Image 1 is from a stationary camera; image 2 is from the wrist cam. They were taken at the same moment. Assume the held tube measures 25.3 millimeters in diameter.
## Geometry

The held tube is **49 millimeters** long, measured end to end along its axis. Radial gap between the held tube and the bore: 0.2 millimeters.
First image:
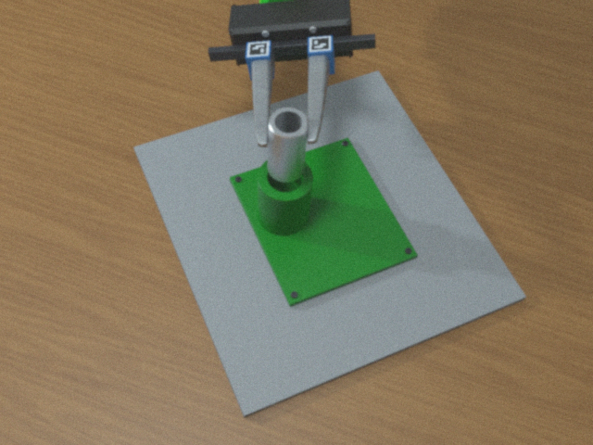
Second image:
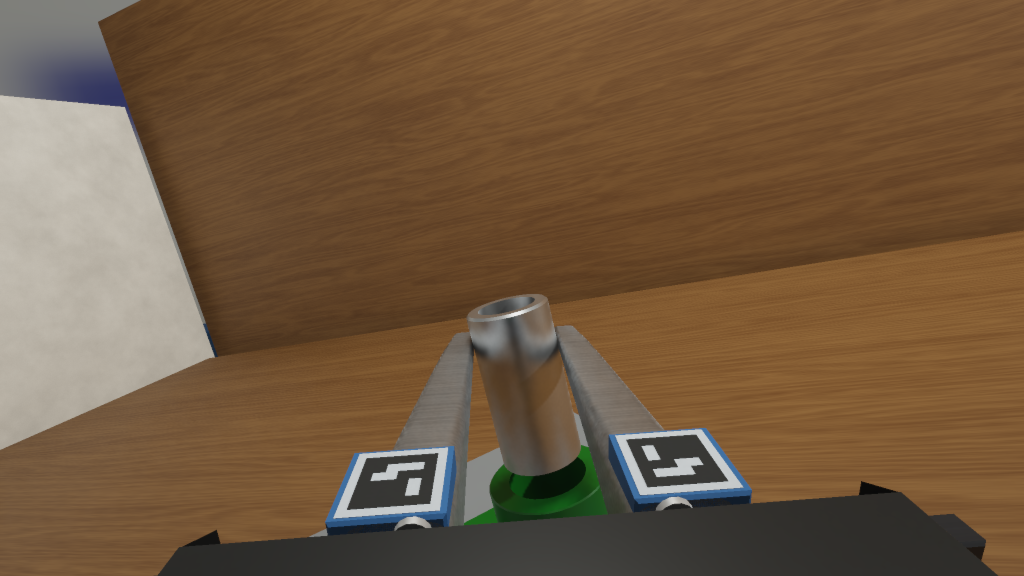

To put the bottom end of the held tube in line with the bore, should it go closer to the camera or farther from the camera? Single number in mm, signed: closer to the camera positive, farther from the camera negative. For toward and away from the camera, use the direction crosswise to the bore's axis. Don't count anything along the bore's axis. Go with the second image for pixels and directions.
-2.1
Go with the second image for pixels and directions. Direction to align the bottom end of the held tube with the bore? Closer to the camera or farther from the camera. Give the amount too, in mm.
2.1 mm farther
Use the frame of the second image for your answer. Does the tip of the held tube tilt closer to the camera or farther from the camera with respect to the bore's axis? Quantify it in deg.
0°
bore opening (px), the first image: (285, 177)
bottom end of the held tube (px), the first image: (285, 167)
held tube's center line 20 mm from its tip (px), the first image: (286, 149)
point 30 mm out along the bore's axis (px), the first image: (286, 151)
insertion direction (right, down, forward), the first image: [-0.05, 0.52, 0.85]
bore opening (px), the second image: (547, 474)
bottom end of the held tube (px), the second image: (541, 452)
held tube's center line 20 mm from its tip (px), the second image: (528, 395)
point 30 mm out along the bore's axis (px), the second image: (526, 390)
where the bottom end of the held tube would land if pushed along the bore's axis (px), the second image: (548, 477)
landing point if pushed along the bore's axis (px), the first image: (285, 174)
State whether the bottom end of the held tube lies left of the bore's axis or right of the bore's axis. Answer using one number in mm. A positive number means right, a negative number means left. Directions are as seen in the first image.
-0.1
